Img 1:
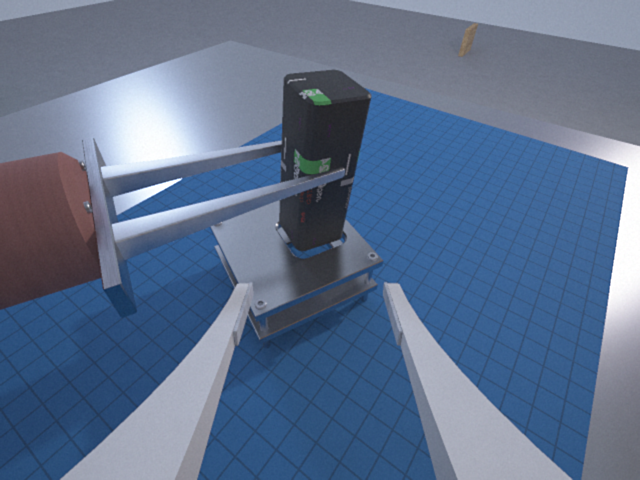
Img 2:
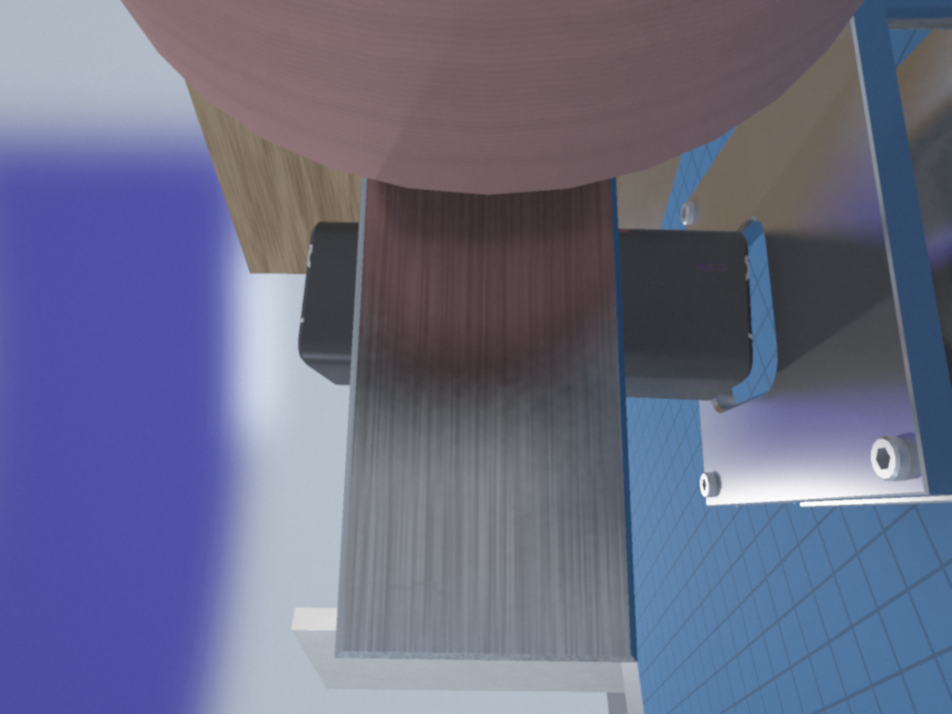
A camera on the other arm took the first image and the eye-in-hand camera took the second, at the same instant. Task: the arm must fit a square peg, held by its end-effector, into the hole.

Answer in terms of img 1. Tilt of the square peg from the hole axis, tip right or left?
Left
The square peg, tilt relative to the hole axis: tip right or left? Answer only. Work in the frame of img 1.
Left
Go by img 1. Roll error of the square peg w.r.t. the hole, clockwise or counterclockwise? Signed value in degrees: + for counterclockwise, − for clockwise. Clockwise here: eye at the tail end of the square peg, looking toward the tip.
-1
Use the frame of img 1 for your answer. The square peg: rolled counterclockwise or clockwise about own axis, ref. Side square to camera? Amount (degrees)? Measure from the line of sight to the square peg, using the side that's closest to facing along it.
Counterclockwise, 32°
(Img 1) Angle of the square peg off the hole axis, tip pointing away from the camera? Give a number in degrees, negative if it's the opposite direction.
1
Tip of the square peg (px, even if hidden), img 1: x=310, y=229
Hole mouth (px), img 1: x=310, y=231
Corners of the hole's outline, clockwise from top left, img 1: x=273, y=223, x=321, y=207, x=349, y=240, x=298, y=260
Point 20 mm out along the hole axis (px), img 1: x=311, y=210
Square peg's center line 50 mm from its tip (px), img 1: x=317, y=171
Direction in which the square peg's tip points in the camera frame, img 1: [-0.11, 0.70, 0.71]
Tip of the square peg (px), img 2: x=727, y=321
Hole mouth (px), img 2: x=733, y=320
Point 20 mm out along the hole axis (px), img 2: x=653, y=319
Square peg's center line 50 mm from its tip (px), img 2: x=526, y=314
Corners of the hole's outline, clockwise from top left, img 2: x=759, y=208, x=778, y=383, x=711, y=413, x=700, y=273
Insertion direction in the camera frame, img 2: [1.00, 0.01, 0.00]
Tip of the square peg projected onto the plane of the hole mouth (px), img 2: x=734, y=321
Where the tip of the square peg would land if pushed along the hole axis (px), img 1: x=309, y=231
